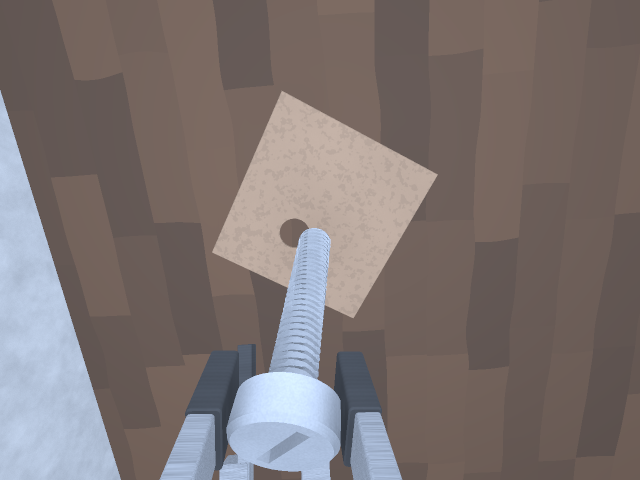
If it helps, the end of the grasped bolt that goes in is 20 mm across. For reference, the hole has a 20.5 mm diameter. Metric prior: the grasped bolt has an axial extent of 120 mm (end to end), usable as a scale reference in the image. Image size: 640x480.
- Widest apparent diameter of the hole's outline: 30 px
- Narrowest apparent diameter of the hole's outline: 29 px

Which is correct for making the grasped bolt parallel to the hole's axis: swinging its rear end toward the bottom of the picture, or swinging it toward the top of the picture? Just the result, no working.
Up
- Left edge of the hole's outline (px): (279, 233)
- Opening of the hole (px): (294, 233)
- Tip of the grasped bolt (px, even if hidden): (315, 240)
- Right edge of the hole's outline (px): (309, 233)

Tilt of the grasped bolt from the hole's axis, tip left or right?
Right
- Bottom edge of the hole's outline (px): (295, 248)
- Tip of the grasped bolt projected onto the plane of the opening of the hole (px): (315, 234)

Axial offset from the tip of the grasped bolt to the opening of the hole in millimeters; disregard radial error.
Can't tell exactly at this size: about 2 to 25 mm. A closer look would help.
